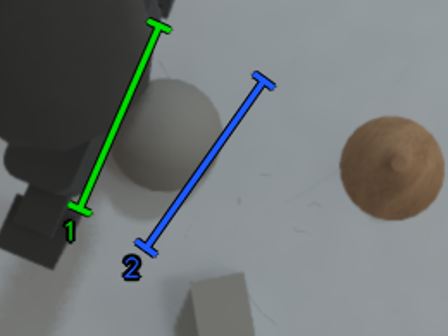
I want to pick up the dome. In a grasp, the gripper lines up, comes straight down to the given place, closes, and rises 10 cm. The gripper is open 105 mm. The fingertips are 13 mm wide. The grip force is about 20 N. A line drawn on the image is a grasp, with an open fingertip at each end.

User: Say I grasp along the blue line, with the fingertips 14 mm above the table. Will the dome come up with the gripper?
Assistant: No.
